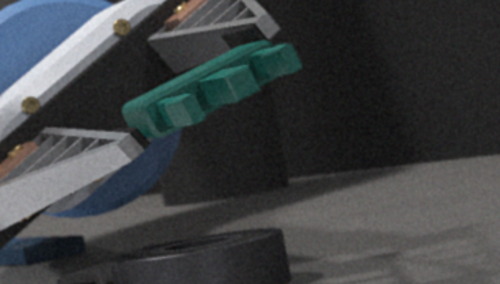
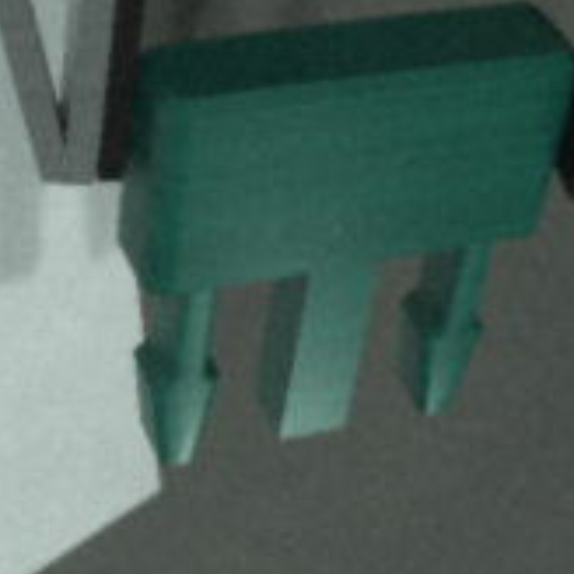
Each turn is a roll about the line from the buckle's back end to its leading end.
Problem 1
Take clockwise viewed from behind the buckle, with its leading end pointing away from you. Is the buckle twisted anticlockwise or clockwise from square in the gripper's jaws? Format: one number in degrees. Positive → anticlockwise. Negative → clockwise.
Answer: 14
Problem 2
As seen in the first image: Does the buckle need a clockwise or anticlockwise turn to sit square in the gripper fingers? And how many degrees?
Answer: 14° anticlockwise
